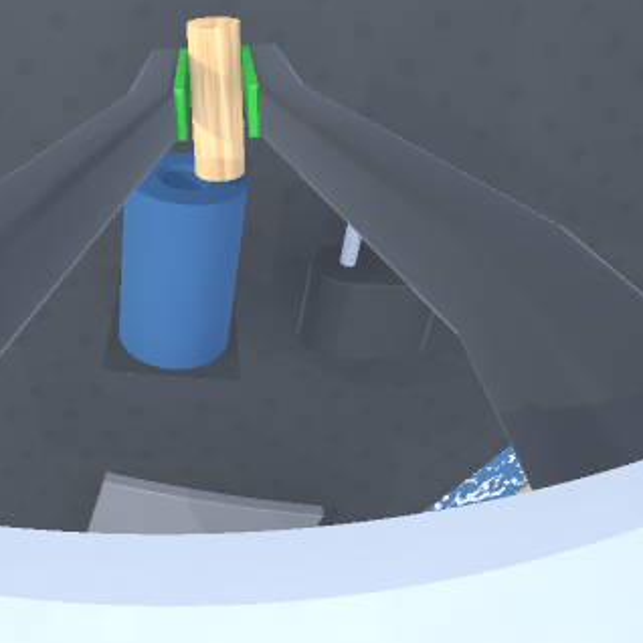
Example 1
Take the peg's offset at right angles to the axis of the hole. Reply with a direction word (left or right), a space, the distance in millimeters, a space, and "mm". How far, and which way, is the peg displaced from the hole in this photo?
right 7.1 mm

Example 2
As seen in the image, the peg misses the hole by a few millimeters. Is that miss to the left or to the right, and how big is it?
To the right, 7.1 mm

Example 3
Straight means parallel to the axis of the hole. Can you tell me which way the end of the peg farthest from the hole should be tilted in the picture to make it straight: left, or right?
Right

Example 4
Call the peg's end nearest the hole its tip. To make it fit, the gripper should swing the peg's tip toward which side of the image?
Left
